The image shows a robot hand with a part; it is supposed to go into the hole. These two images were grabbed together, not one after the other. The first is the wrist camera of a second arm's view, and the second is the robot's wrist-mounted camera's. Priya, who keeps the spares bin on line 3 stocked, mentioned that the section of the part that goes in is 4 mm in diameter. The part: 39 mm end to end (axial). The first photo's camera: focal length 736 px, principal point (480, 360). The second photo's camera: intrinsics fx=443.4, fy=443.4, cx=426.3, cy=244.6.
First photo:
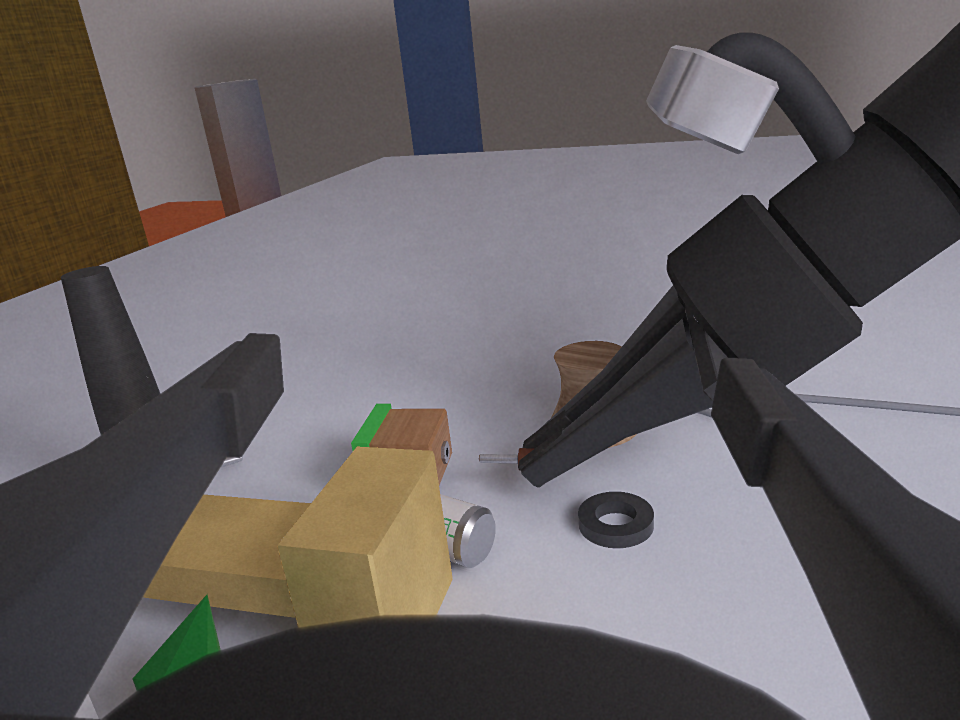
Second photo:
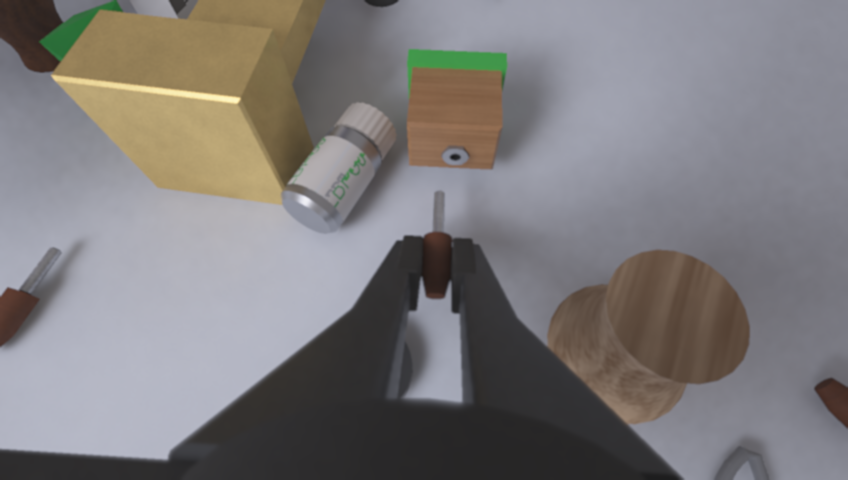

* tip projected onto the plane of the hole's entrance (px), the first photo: (444, 458)
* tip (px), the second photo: (439, 192)
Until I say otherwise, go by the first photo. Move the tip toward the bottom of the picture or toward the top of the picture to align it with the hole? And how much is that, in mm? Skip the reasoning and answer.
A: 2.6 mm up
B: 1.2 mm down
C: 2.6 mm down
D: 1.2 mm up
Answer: A
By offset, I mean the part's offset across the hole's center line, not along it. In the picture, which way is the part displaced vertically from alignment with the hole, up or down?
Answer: Down
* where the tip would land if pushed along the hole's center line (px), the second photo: (441, 156)
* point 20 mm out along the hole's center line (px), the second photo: (453, 202)
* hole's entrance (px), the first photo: (447, 452)
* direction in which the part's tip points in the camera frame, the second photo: [0.05, -0.91, 0.42]
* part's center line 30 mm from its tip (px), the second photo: (436, 270)
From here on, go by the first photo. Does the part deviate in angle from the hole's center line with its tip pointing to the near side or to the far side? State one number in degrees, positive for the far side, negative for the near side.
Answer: -2
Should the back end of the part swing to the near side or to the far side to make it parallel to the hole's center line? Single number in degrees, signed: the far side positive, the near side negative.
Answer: -2
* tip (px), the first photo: (479, 458)
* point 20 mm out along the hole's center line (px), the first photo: (490, 452)
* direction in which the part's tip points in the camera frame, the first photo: [-0.98, 0.00, 0.18]
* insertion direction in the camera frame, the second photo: [0.06, -0.89, 0.45]
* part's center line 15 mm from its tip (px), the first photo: (512, 459)
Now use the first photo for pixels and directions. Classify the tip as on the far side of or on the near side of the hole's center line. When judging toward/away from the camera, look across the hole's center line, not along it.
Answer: near side
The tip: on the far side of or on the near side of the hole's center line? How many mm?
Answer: near side, 4.4 mm
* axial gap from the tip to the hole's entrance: 15.9 mm
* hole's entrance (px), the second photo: (455, 157)
